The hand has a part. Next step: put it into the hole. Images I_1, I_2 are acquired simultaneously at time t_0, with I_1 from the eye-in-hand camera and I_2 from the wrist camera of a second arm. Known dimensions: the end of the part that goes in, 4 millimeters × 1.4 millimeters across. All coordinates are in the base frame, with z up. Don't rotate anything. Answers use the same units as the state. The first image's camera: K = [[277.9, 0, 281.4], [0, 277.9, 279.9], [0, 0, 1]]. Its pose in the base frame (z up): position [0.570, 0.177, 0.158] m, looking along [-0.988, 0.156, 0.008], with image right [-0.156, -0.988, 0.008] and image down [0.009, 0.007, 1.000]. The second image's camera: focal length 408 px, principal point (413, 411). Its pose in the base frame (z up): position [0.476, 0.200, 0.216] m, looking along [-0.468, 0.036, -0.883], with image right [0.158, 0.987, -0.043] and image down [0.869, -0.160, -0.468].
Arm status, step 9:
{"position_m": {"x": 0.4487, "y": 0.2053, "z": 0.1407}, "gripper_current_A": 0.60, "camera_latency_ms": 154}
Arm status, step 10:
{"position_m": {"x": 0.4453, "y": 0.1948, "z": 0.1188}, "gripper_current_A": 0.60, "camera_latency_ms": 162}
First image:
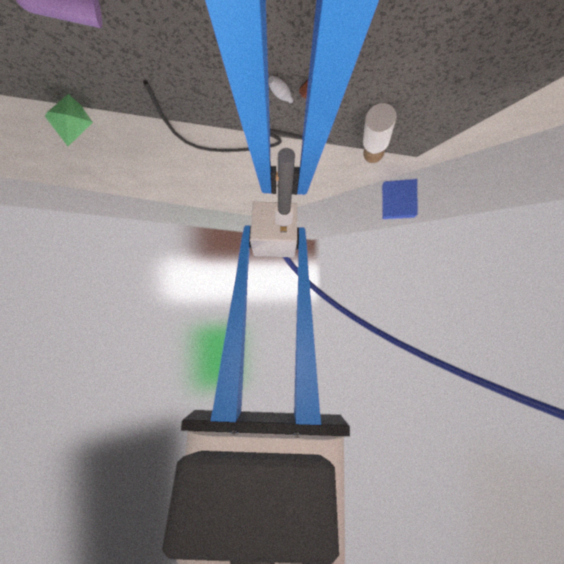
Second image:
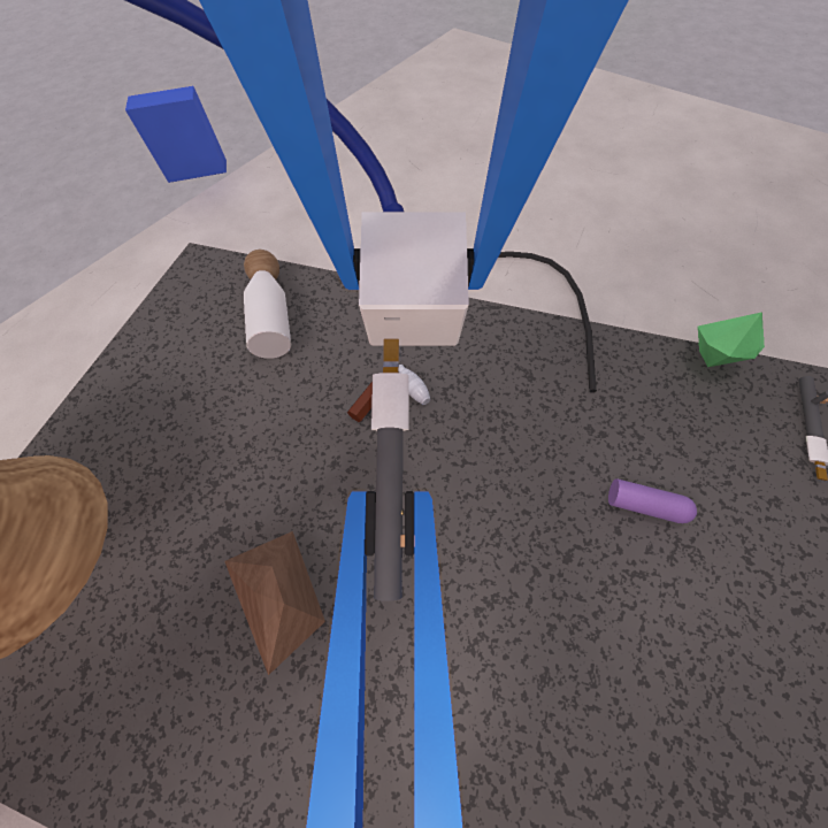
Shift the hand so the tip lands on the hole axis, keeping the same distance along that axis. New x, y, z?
{"x": 0.4446, "y": 0.1948, "z": 0.1162}

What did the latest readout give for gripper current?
0.60 A
